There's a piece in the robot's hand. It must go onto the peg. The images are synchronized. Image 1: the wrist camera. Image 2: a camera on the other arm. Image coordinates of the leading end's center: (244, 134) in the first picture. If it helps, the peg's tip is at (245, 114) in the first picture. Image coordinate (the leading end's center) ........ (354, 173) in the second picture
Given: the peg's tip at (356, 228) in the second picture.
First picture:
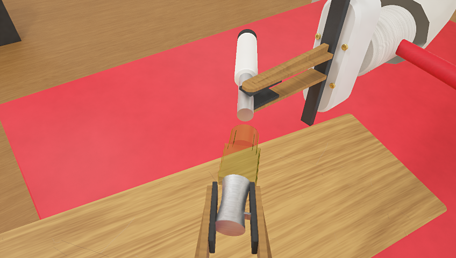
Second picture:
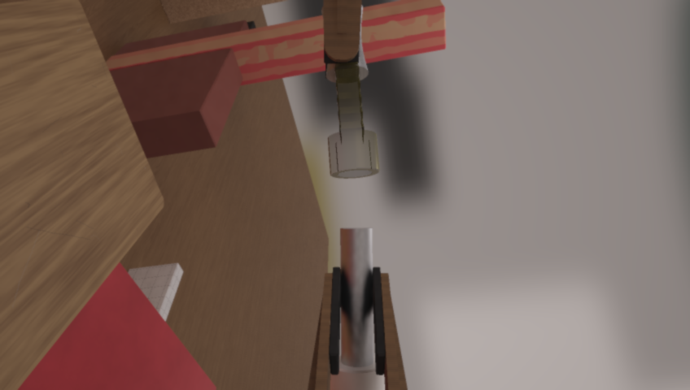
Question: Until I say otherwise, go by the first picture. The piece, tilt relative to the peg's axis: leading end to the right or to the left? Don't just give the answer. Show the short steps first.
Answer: Leading end at (244, 134)
50 mm back along its center line: (231, 211)
If it were straight, that would be at (243, 208)
The difference has a component of 11.2 px to the left
At about 2.22 px/mm, that's 11.2 / 2.22 = 5.0 mm
Its rear end leans asin(5.0 / 50) = 6° that way, so its leading end points to the right
=> right
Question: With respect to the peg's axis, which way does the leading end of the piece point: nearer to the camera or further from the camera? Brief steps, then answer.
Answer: If it were straight, the piece would be seen about 42° from end-on
It's seen about 46° from end-on
Its rear end leans 46 - 42 = 4° further from the camera, so its leading end points nearer to the camera
=> nearer
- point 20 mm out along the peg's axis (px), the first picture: (244, 136)
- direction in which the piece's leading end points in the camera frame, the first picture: [0.17, -0.70, 0.70]
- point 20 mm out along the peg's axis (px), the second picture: (355, 167)
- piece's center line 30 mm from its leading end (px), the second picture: (348, 87)
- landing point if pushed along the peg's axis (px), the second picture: (355, 228)
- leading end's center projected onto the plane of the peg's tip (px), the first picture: (245, 115)
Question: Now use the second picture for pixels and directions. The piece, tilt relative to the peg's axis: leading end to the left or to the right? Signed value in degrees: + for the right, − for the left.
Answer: 4
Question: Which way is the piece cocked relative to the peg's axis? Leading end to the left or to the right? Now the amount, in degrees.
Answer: right, 4°
